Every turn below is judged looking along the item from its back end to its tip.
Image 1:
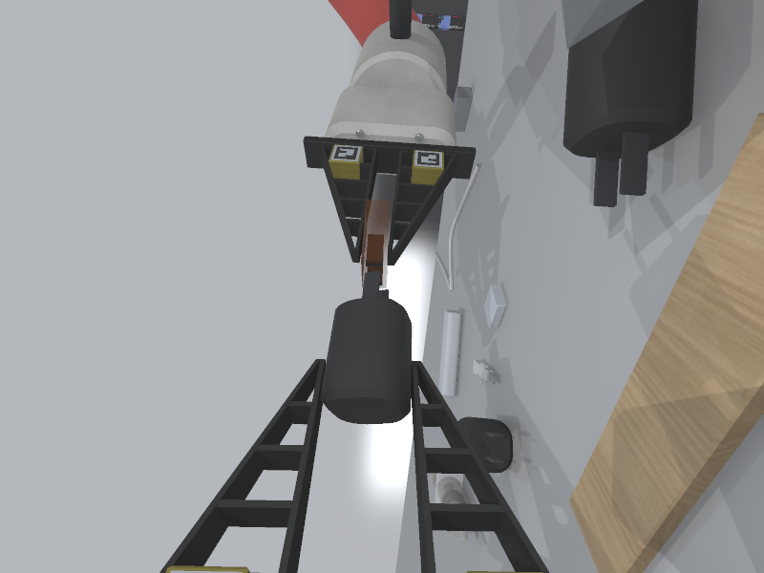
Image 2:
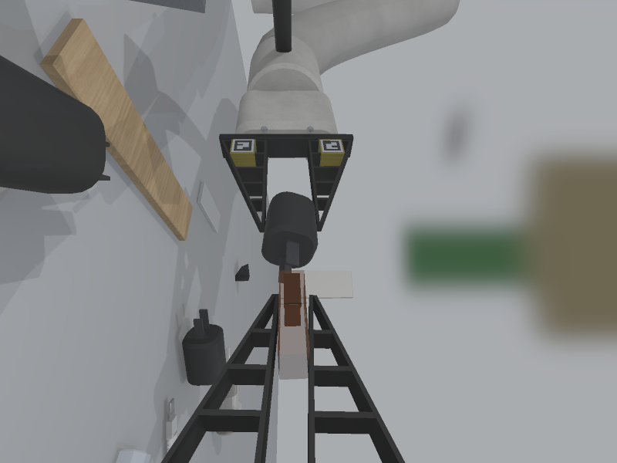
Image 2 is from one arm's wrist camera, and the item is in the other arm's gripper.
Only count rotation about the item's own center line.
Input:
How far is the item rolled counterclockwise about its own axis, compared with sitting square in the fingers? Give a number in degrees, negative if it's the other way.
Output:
18
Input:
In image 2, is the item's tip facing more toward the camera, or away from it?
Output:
Toward
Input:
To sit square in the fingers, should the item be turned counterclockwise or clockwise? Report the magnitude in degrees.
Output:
18° clockwise
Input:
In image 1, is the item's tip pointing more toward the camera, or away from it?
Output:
Away
